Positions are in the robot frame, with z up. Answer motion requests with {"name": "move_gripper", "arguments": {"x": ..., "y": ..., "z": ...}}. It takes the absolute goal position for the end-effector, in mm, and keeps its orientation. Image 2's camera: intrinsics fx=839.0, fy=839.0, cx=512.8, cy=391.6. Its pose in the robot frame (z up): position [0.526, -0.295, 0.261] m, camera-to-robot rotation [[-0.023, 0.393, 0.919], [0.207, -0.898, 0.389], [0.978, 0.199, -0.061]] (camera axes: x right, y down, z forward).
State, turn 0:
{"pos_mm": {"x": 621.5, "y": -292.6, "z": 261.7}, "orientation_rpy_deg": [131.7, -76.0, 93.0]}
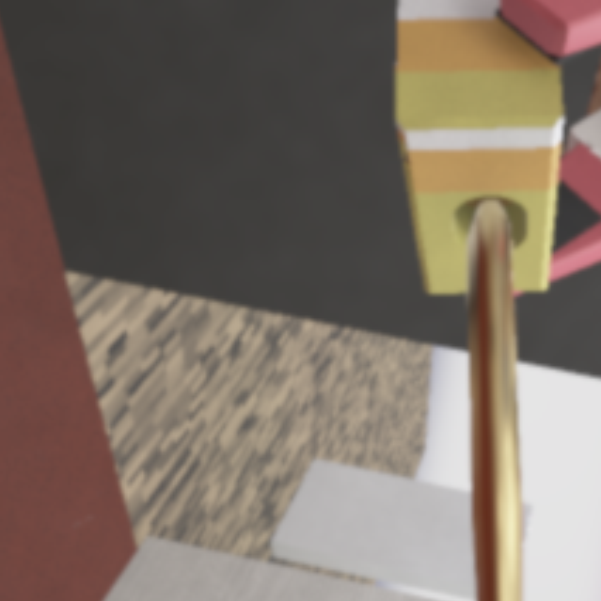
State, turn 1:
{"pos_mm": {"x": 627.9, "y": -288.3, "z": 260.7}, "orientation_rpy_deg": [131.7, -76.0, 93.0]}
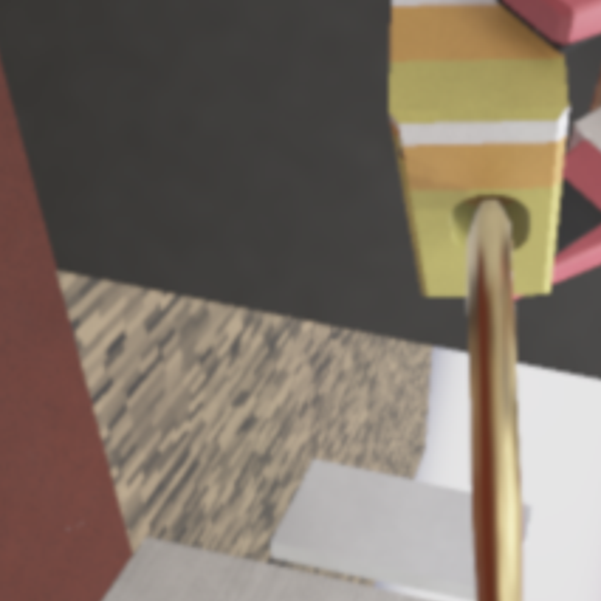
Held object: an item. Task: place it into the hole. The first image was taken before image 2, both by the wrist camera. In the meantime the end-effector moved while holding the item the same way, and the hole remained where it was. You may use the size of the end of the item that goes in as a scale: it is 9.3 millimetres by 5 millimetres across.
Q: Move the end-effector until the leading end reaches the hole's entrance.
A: {"name": "move_gripper", "arguments": {"x": 634.5, "y": -286.3, "z": 260.7}}
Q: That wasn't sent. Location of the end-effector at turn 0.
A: {"x": 621.5, "y": -292.6, "z": 261.7}
